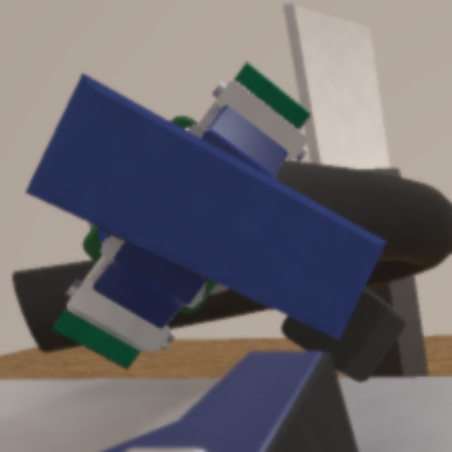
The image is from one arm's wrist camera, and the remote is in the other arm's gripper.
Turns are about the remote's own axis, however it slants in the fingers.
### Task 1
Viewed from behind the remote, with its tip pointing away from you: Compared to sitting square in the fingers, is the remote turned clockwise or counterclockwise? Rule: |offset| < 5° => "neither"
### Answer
clockwise
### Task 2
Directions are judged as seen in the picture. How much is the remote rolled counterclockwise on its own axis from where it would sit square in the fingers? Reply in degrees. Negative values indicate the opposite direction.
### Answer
+9
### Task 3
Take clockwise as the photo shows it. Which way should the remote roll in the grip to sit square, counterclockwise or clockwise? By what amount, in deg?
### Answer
clockwise, 9°
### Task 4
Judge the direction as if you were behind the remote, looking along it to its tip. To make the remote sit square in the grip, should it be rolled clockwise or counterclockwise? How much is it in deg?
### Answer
counterclockwise, 9°
